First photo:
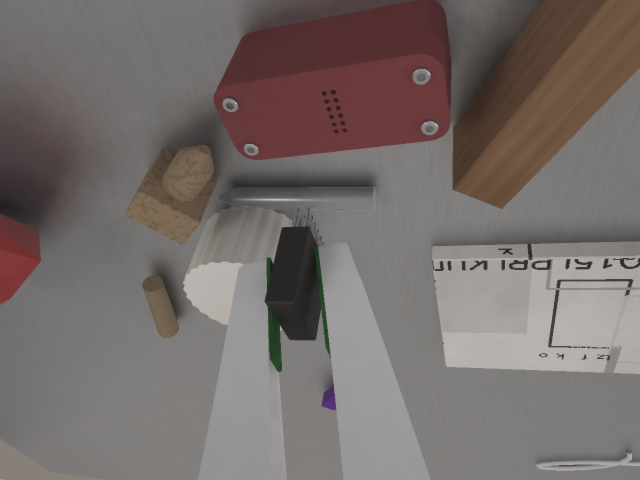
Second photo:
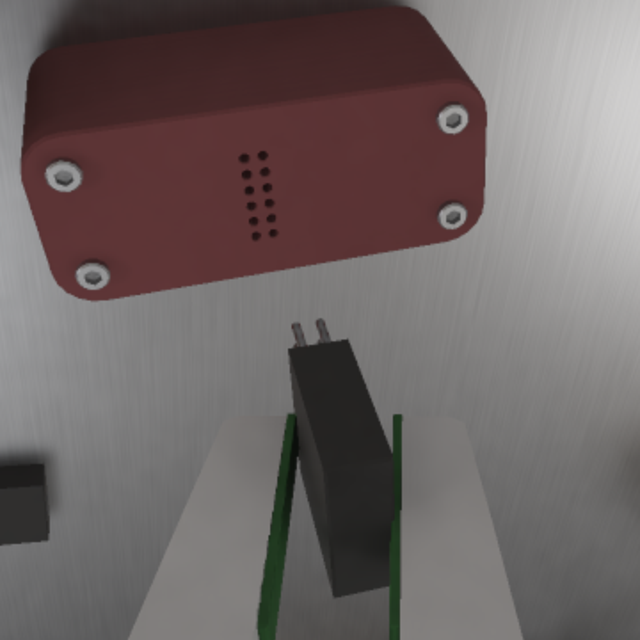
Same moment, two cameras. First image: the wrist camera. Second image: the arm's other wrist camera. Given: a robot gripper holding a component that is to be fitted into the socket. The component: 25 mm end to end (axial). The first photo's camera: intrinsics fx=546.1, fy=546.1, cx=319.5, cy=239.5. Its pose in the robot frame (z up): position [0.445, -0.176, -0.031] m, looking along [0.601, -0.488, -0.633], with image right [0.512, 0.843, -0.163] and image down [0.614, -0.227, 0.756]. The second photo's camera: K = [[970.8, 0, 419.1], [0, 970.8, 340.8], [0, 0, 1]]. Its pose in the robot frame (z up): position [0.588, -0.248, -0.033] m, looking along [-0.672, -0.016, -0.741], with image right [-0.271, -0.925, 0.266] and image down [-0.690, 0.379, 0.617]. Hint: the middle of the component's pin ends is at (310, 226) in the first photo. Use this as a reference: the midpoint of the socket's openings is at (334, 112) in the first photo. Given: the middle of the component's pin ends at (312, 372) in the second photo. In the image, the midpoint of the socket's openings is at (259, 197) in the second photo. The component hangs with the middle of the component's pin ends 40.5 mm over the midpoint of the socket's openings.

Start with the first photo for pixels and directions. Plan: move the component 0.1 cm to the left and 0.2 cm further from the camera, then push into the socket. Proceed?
Not yet. That move goes the wrong way. Tilt the component's back end 4° nearer to the camera, pivoting on its tip. Turn it 2° anticlockwise, as seen from its back end. Move the component 0.1 cm to the left and 0.2 cm nearer to the camera. Then push it straight in.

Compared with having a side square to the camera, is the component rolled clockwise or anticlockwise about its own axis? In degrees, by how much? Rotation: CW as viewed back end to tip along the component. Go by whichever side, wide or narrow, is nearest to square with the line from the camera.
22° anticlockwise

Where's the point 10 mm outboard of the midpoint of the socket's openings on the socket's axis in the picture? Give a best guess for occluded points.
(329, 136)

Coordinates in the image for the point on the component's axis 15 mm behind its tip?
(299, 282)

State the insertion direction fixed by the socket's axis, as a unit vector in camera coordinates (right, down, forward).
[0.16, -0.76, 0.63]

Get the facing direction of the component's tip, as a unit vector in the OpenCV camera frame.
[0.15, -0.81, 0.57]

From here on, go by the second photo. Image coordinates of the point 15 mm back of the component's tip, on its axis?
(340, 462)

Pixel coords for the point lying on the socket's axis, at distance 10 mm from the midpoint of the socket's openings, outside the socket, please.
(270, 235)

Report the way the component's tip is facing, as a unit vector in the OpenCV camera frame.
[-0.27, -0.55, 0.79]

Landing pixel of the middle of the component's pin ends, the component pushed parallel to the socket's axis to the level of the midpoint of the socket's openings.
(258, 187)

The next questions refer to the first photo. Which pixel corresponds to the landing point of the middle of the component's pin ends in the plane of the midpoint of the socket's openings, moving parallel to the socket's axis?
(335, 117)

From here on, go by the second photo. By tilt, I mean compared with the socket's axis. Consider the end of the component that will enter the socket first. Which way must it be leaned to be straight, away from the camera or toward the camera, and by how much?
Toward the camera, 5°
